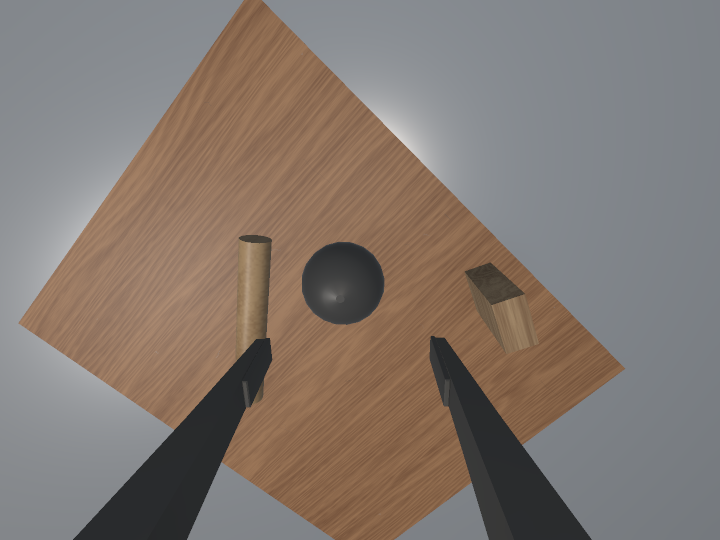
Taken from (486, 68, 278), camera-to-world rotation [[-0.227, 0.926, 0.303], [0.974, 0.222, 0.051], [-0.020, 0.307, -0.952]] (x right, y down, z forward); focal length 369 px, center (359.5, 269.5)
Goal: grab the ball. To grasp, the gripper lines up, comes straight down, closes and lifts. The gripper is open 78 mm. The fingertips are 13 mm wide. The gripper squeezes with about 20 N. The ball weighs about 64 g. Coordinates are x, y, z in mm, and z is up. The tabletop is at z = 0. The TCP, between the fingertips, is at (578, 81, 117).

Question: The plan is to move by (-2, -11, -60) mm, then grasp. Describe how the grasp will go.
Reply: It slips out as the fingers close.

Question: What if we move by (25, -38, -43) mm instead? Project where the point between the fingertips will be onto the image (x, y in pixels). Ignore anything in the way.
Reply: (284, 334)
